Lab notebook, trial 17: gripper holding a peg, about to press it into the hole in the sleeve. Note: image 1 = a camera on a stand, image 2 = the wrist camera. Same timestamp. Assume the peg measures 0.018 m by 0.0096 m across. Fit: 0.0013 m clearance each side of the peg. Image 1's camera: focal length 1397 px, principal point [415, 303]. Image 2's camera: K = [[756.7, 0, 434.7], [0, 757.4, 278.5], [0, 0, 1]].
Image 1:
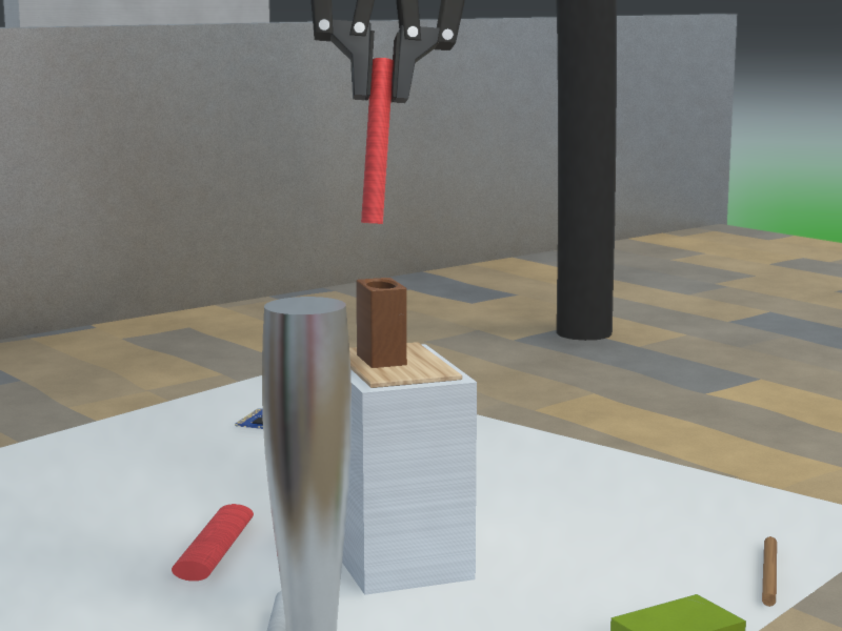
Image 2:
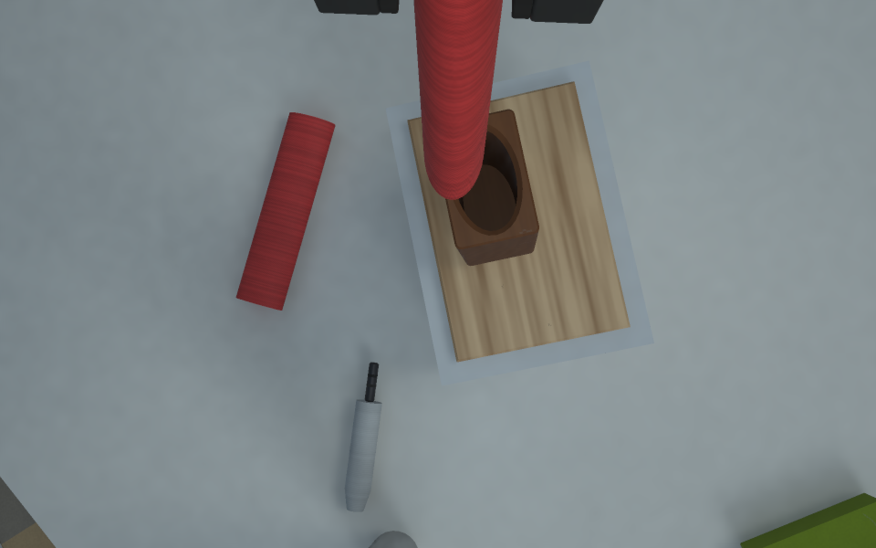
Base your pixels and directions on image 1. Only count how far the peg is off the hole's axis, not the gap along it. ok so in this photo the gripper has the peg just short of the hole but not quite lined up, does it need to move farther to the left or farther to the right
farther to the right
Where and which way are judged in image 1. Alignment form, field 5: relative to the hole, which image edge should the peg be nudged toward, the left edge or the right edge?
Right edge
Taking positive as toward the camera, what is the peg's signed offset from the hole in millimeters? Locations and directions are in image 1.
+0.8 mm
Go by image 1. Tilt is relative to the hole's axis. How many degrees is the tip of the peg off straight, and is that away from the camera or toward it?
10°, toward the camera
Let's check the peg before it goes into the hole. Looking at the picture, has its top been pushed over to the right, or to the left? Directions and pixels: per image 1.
Right
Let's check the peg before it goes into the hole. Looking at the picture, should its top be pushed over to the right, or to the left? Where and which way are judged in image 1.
Left
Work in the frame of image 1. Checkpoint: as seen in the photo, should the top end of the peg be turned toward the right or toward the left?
left
